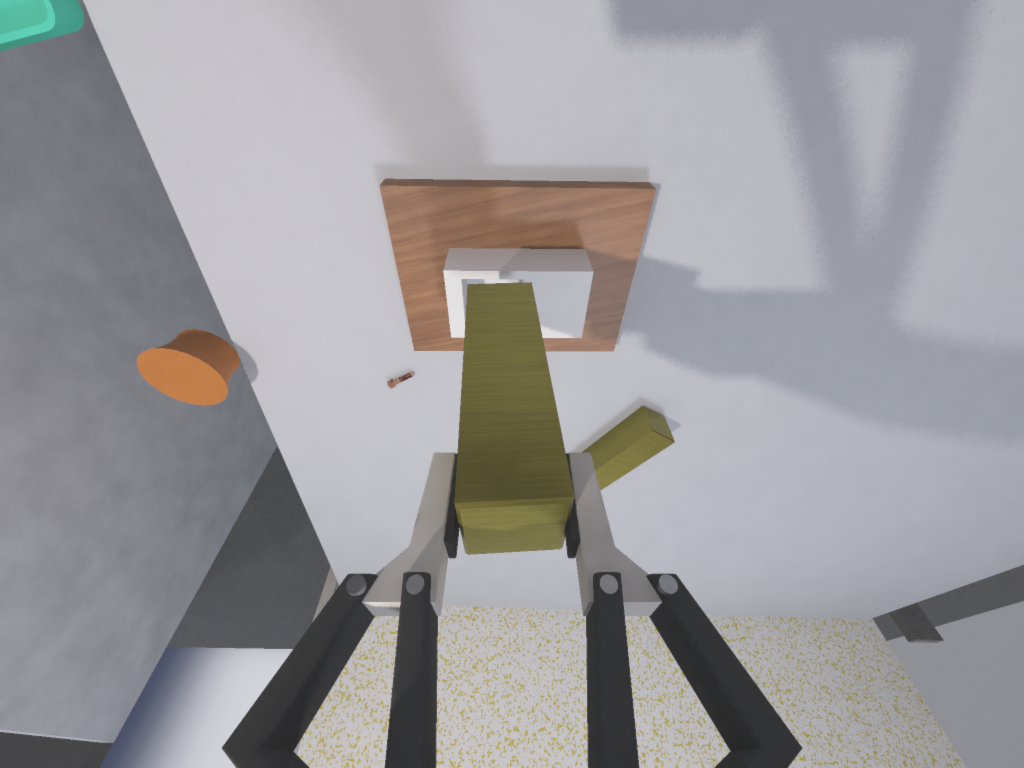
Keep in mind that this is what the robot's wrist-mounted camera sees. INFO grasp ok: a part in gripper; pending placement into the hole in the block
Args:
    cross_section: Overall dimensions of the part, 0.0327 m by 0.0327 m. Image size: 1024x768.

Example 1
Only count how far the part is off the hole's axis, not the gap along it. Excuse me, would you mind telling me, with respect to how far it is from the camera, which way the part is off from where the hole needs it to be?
Too near the camera
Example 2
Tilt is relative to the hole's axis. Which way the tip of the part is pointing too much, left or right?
It points too much to the left.
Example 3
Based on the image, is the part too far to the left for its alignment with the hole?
No
